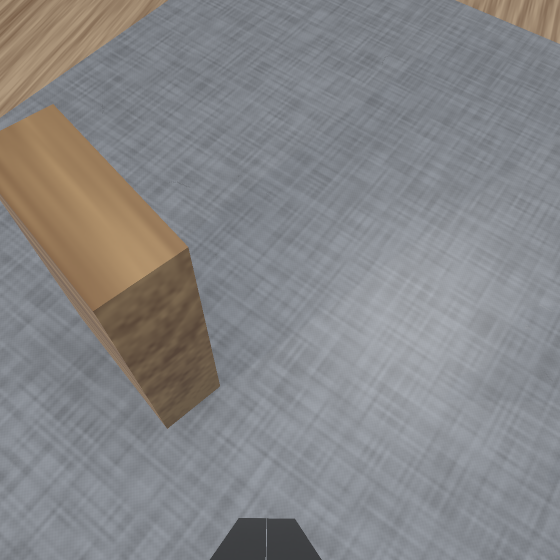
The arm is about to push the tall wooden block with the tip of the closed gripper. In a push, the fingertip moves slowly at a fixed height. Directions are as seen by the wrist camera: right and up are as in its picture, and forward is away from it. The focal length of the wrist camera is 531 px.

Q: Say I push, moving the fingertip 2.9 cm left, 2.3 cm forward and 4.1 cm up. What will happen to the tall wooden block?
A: It slides along with almost no turn.

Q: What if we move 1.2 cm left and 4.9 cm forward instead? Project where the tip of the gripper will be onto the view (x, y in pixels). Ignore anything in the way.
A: [235, 460]

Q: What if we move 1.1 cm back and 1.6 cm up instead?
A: [265, 477]

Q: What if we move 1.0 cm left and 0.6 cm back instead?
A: [223, 537]
